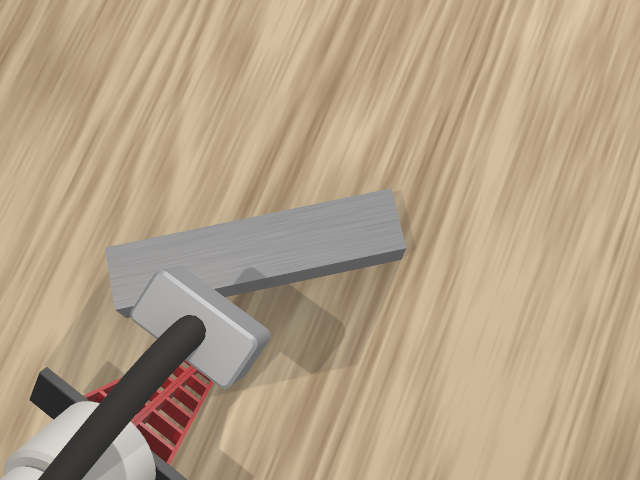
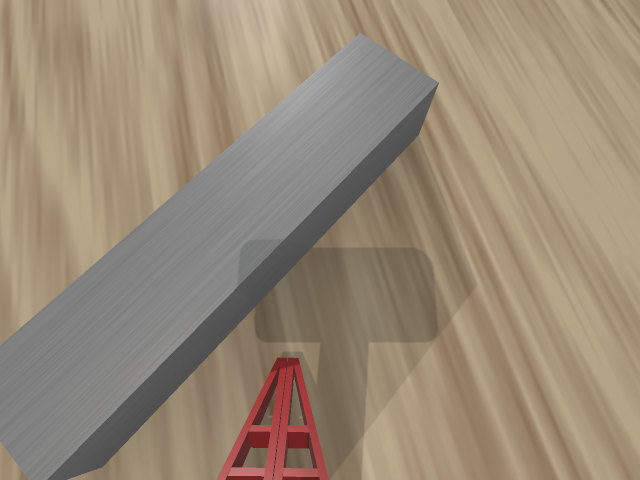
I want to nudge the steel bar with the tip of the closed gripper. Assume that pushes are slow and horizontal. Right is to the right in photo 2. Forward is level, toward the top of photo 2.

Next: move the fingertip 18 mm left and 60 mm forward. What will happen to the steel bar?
It slides along with almost no turn.
